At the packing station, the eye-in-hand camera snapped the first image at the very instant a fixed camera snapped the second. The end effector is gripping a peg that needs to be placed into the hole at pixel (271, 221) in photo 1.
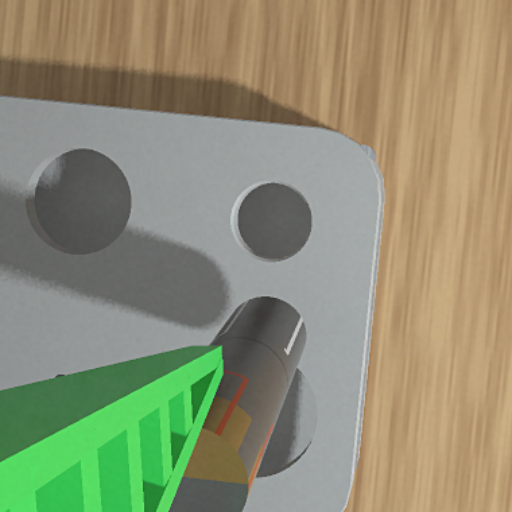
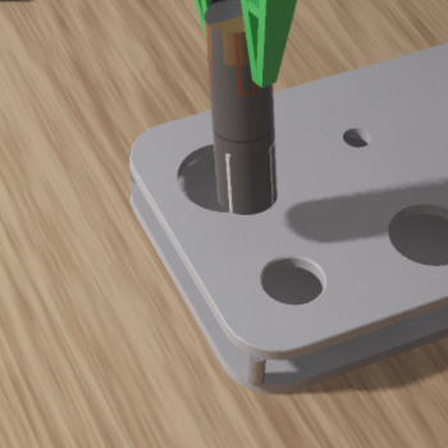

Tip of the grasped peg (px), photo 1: (266, 335)
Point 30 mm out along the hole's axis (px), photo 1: (242, 229)
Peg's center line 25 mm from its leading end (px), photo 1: (242, 378)
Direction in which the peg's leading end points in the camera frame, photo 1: [0.00, -0.17, 0.99]
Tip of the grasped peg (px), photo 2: (247, 195)
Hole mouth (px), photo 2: (293, 279)
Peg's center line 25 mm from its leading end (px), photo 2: (243, 128)
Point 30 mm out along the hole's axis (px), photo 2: (300, 209)
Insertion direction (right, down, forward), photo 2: [-0.02, 0.70, 0.71]
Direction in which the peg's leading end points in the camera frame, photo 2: [0.06, 0.78, 0.63]
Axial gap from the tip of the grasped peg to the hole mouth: 14.2 mm
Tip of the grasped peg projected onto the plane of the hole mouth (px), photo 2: (245, 228)
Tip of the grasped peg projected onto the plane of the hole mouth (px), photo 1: (278, 323)
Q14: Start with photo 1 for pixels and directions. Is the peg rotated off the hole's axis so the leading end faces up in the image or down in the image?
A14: Up
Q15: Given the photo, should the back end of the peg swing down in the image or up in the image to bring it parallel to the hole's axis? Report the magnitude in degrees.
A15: 8.0 degrees up
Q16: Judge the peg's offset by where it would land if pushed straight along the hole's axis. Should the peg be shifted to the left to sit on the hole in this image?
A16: Yes
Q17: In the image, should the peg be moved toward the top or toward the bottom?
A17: Top
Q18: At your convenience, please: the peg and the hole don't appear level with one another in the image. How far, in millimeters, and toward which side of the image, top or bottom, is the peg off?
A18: Toward the bottom, 24.9 mm
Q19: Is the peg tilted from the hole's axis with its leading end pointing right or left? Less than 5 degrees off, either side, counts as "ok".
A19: ok
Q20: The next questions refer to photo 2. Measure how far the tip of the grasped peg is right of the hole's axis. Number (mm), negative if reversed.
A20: -15.7
